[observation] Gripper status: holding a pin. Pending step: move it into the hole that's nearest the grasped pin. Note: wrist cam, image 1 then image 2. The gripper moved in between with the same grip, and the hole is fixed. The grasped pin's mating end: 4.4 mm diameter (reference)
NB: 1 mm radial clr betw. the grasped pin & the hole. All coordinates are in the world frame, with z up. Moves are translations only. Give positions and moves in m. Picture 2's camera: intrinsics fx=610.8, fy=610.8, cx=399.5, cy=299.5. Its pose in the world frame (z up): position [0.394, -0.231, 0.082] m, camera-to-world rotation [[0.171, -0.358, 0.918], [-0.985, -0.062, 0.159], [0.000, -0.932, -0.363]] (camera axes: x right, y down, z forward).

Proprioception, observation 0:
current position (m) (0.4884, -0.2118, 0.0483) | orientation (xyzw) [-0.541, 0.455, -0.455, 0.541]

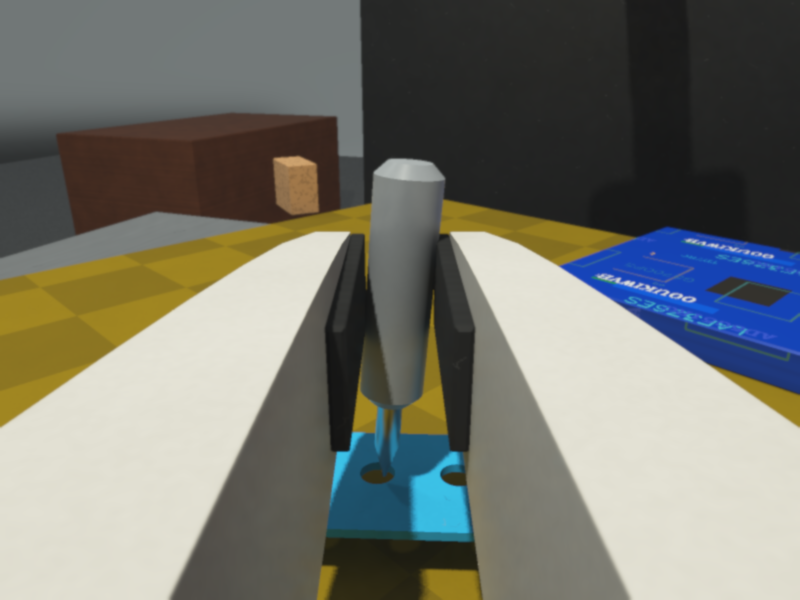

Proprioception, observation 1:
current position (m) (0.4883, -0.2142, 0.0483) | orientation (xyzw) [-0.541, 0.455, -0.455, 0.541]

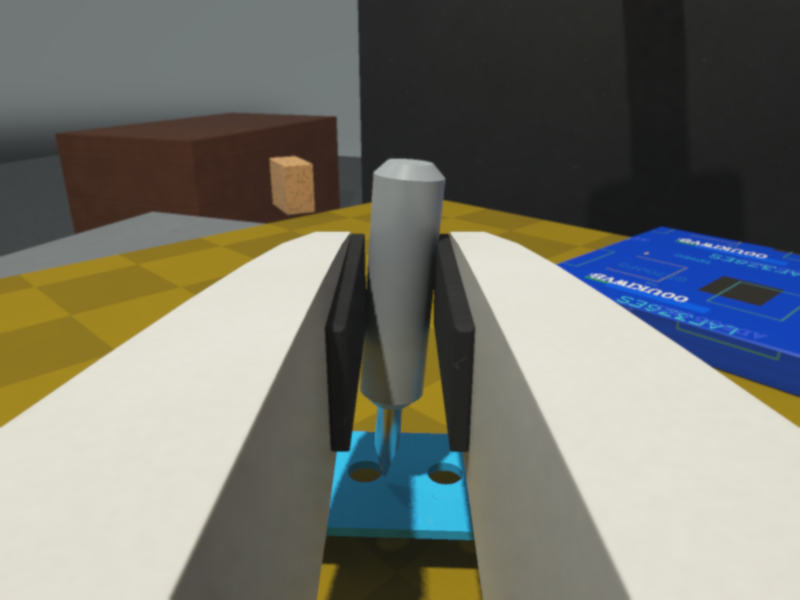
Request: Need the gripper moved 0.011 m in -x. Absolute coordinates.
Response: (0.4773, -0.2142, 0.0483)

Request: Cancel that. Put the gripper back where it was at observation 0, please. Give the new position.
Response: (0.4884, -0.2118, 0.0483)
